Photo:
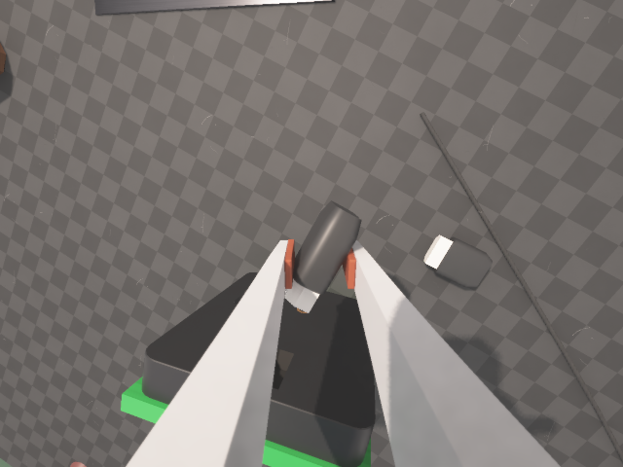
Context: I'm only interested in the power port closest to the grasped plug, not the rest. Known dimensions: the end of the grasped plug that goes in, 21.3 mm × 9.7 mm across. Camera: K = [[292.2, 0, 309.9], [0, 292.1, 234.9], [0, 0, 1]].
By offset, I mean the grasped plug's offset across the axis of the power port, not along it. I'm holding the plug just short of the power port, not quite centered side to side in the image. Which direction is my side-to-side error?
Rightward.
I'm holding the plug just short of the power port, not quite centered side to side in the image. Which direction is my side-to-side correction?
Leftward.
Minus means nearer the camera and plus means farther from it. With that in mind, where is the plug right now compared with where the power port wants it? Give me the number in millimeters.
+7 mm
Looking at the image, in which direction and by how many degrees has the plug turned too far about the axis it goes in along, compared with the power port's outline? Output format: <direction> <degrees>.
counterclockwise 13
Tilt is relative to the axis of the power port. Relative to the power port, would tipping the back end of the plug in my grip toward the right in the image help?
No
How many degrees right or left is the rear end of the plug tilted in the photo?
17° right.
